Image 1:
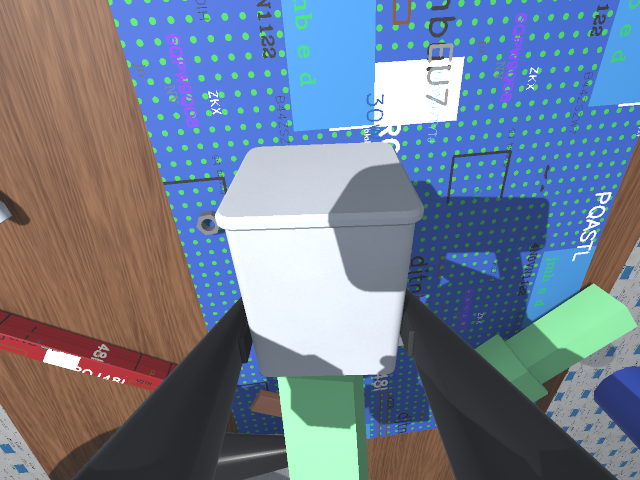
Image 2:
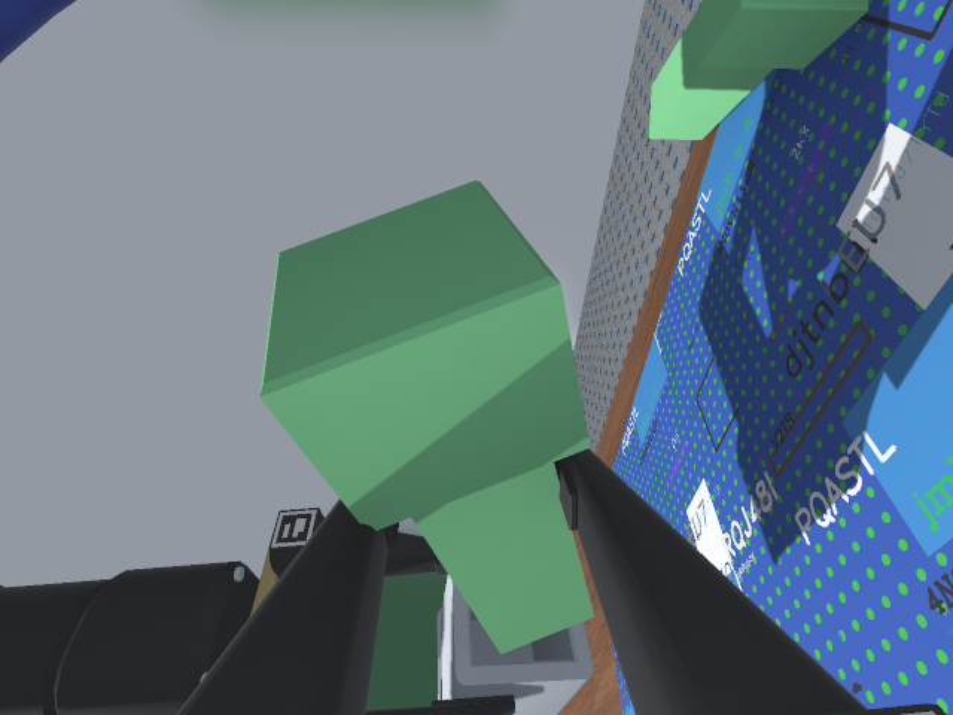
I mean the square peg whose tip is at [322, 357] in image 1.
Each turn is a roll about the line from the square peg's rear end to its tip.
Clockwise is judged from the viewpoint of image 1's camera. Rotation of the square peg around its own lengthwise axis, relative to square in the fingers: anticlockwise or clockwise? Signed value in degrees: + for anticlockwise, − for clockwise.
-11
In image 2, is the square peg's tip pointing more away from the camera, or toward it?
Away
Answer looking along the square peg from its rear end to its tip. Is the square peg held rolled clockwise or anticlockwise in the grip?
Anticlockwise
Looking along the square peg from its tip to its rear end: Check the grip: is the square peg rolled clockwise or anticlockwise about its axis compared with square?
Clockwise
